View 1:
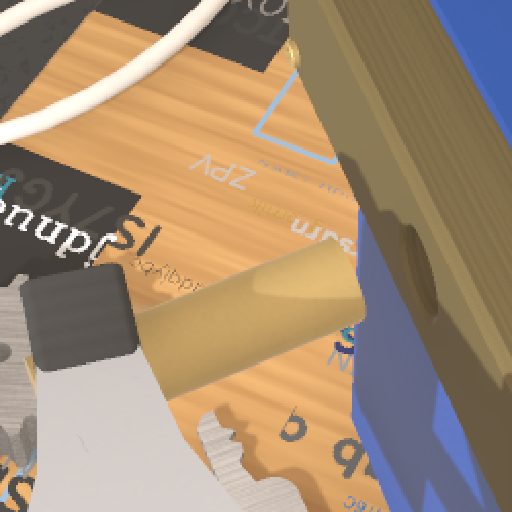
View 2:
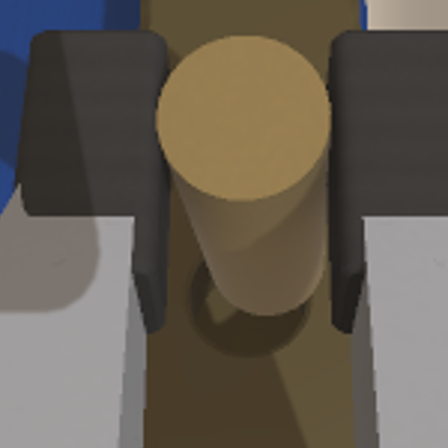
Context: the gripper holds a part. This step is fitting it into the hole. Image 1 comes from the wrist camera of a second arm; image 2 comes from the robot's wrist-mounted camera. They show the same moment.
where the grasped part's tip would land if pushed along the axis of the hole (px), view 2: (267, 287)

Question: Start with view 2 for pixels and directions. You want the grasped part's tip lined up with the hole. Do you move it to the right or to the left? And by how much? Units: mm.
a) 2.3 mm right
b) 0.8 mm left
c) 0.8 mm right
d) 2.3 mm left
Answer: d
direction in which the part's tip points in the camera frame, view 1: [0.90, -0.34, 0.28]
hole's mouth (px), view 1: (418, 271)
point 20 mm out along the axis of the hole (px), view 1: (282, 310)

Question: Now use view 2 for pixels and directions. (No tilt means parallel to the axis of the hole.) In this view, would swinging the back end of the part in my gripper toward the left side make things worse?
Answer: Yes
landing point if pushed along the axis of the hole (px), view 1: (417, 258)
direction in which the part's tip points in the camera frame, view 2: [0.05, 0.36, 0.93]
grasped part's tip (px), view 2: (266, 257)
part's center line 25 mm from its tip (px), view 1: (176, 347)
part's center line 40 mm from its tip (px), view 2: (246, 134)

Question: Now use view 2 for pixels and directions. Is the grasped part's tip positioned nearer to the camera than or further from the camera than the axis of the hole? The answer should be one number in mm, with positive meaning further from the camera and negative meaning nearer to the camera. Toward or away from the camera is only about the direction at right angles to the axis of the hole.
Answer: 0.6
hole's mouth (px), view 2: (248, 293)
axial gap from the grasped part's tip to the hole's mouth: 10.5 mm

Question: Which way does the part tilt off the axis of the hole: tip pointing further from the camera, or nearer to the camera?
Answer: further
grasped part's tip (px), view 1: (345, 278)
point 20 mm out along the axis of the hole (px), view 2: (243, 232)

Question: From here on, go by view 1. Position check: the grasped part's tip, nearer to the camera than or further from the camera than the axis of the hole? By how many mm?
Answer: nearer, 1.5 mm

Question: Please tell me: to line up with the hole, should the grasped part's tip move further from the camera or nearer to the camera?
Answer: further

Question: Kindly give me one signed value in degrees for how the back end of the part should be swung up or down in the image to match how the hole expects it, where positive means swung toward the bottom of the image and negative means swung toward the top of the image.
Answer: -6°

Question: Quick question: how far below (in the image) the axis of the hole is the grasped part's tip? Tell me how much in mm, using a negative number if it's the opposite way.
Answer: -1.8

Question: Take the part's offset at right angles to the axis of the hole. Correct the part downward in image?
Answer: Yes
